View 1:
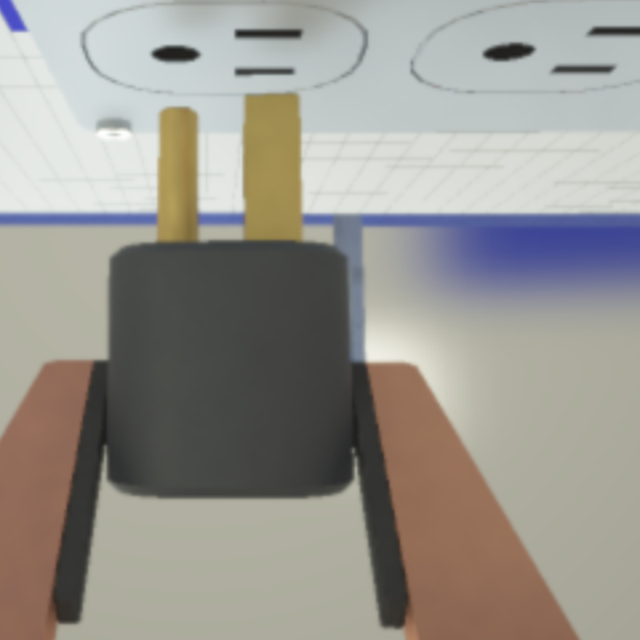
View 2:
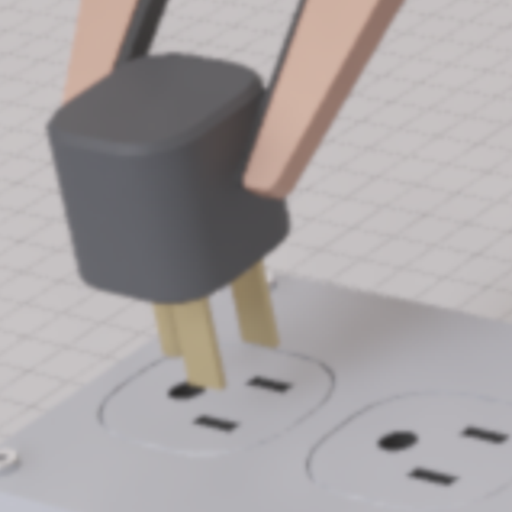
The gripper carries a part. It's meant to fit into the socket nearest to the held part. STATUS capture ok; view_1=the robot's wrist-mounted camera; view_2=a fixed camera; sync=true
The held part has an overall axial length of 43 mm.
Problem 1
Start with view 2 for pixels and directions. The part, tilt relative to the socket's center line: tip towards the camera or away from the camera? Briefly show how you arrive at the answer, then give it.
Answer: If it were straight, the part would be seen about 63° from end-on
It's seen about 61° from end-on
Its back end leans 63 - 61 = 2° towards the camera, so its tip points away from the camera
Answer: away
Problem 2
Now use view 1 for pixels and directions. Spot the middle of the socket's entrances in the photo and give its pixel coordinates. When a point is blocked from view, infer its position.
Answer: [224, 54]
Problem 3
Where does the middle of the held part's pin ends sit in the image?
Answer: [226, 109]
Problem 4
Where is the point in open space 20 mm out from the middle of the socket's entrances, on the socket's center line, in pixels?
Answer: [224, 216]
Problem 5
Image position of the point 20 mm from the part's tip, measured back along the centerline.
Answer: [228, 275]
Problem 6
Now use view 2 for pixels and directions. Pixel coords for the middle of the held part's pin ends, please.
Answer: [208, 358]
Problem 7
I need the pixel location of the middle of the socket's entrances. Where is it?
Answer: [216, 397]
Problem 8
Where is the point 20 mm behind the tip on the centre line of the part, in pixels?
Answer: [183, 240]
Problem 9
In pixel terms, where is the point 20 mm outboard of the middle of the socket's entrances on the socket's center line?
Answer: [194, 277]
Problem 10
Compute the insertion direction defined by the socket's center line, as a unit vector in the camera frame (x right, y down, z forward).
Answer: [0.14, 0.90, 0.40]
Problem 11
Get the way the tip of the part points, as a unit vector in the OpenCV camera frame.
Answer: [0.16, 0.89, 0.44]
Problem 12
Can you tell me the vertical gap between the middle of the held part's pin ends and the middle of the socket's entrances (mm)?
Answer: 6.8 mm
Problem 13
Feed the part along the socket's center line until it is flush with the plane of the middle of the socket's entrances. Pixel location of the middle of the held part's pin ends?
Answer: [215, 399]
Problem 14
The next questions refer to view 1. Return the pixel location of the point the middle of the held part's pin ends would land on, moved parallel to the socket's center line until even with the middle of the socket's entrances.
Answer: [226, 55]
